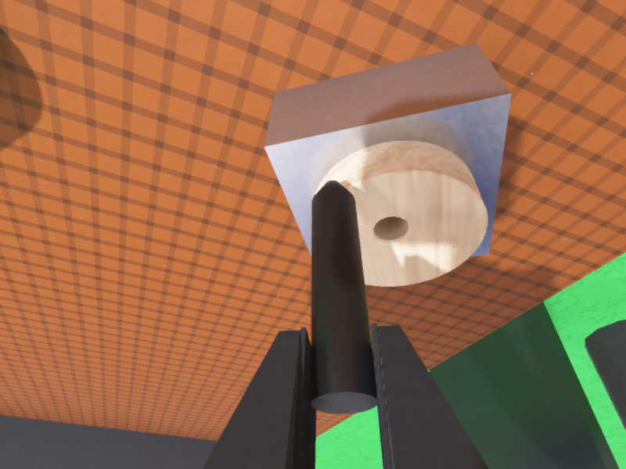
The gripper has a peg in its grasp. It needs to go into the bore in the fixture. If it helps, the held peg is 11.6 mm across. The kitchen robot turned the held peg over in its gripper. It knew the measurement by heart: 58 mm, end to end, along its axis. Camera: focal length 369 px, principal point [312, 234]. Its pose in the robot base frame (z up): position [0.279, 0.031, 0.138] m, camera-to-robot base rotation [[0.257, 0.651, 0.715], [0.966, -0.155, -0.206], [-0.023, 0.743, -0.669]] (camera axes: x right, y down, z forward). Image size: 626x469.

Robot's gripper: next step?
Move the peg 16 mm right and 29 mm away from the camera. Then slide it straight in.
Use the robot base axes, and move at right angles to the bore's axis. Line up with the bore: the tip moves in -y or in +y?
+y
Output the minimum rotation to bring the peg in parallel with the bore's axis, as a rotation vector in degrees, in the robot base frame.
[1, 0, 0]
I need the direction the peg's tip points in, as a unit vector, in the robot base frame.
[-0.01, -0.02, -1.00]
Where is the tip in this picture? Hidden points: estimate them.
[332, 186]
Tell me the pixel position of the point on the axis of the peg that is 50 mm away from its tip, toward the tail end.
[342, 361]
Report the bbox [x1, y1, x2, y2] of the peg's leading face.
[324, 180, 340, 192]
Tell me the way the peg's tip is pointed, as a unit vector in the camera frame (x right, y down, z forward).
[0.00, -0.74, 0.67]
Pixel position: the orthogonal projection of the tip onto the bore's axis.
[393, 246]
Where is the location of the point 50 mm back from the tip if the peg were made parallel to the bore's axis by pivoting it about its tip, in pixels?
[335, 361]
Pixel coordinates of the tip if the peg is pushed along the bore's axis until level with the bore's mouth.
[332, 170]
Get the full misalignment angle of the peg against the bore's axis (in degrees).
1°
